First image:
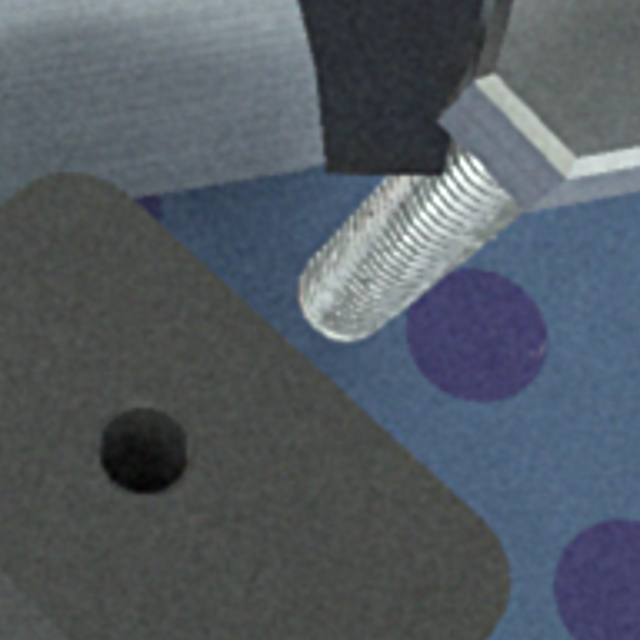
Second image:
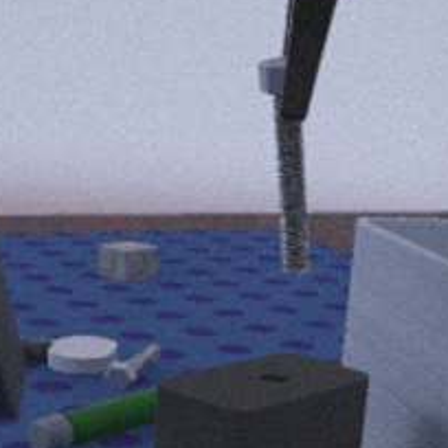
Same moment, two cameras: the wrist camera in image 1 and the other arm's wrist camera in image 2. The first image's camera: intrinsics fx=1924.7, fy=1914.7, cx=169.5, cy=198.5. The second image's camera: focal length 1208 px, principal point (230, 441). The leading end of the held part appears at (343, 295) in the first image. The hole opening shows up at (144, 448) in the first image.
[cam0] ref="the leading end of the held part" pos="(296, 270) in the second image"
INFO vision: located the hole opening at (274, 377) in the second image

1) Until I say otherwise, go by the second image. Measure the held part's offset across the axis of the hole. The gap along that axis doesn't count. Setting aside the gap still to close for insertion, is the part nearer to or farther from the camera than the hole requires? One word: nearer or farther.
nearer
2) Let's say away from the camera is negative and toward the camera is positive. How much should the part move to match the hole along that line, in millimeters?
-10.7 mm
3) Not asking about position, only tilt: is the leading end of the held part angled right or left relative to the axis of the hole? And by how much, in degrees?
right, 8 deg
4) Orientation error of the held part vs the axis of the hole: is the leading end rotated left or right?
right
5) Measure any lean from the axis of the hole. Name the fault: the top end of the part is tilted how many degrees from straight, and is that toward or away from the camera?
7 degrees toward the camera
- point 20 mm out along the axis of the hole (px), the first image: (160, 354)
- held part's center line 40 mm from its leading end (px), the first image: (578, 76)
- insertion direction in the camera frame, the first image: [-0.06, 0.42, 0.91]
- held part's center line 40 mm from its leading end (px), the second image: (285, 73)
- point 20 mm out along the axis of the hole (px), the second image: (281, 289)
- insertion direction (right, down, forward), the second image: [-0.07, 0.94, 0.32]
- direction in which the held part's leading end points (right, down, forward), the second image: [0.07, 0.91, 0.42]
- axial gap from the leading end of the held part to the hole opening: 26.5 mm
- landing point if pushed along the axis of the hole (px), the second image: (285, 391)
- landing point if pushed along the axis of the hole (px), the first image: (292, 428)
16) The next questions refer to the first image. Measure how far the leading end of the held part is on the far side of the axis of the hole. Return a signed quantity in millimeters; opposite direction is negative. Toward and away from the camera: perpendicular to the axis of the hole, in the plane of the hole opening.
4.6
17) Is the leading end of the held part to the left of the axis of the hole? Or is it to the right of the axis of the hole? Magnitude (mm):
right, 10.1 mm
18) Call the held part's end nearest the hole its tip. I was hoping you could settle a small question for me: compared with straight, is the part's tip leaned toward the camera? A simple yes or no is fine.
No
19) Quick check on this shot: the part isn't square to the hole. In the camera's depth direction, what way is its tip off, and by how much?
Away from the camera, 7°
